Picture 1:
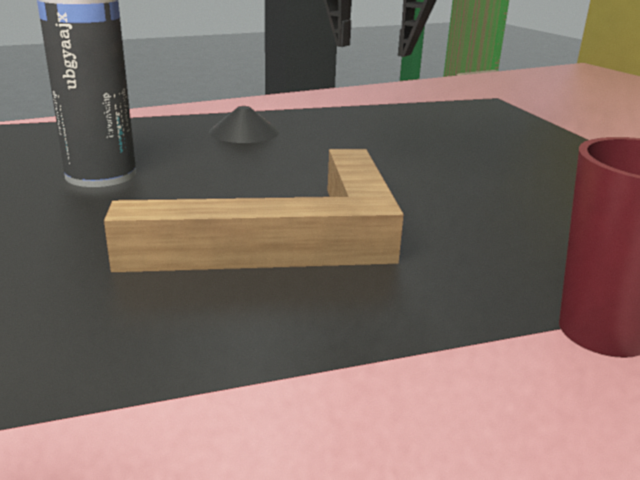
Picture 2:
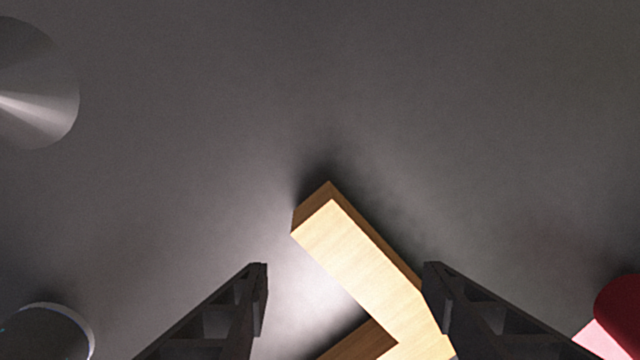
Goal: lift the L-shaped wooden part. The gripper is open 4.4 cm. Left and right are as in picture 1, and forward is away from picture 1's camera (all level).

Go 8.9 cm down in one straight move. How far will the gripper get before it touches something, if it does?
All the way
